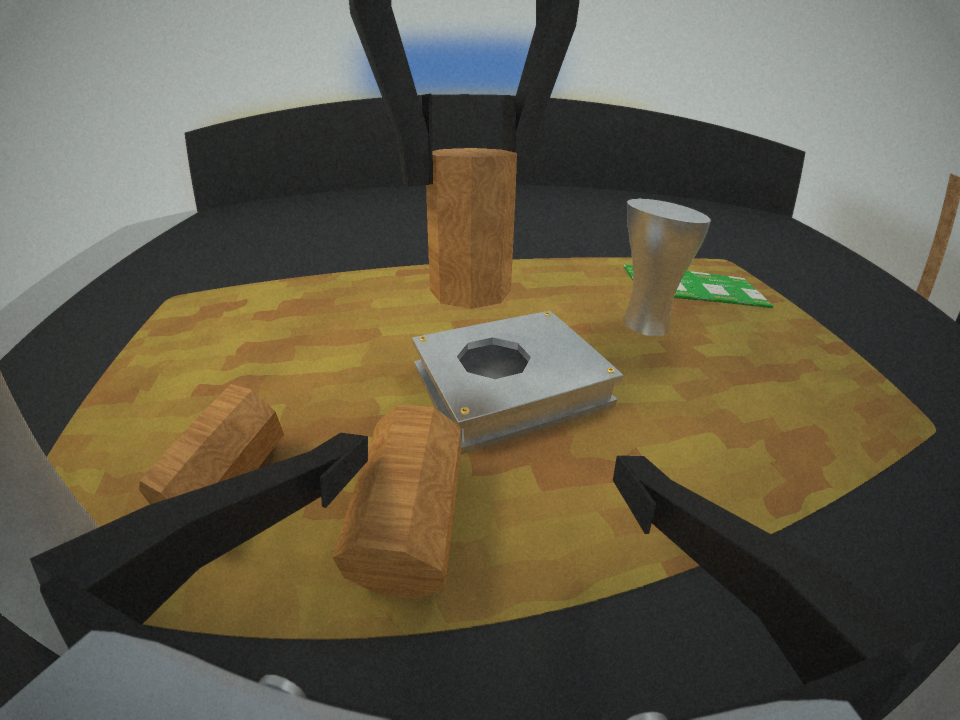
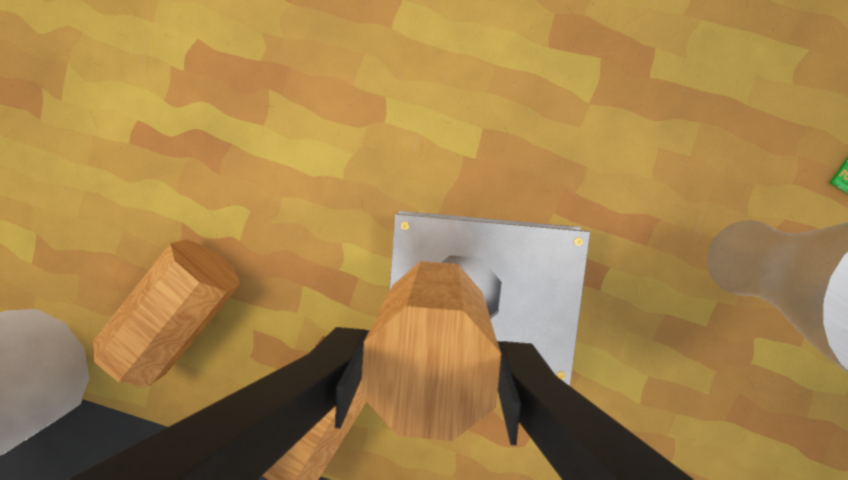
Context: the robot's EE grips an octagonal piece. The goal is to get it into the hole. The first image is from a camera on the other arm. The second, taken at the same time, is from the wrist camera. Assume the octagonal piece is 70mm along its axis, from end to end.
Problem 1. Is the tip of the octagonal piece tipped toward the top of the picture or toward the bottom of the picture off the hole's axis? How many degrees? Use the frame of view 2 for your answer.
0 degrees
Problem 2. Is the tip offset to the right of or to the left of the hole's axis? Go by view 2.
left
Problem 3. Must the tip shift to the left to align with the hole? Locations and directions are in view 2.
no
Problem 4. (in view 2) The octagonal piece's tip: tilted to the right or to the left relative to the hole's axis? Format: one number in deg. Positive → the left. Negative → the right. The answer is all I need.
0
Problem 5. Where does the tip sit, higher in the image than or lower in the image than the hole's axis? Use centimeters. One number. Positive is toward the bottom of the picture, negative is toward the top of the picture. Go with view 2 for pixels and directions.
-0.50
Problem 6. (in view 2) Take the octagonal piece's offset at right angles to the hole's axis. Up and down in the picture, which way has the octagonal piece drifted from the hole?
Up
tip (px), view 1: x=470, y=290
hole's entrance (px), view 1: x=493, y=356
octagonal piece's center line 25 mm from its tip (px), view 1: x=470, y=244
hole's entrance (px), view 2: x=462, y=294
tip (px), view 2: x=435, y=306
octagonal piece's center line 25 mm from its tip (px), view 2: x=434, y=324
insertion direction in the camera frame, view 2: [0.06, -0.12, 0.99]
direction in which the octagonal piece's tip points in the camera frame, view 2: [0.06, -0.12, 0.99]
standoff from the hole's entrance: 4.18 cm
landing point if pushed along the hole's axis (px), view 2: x=437, y=284
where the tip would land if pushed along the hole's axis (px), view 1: x=470, y=357
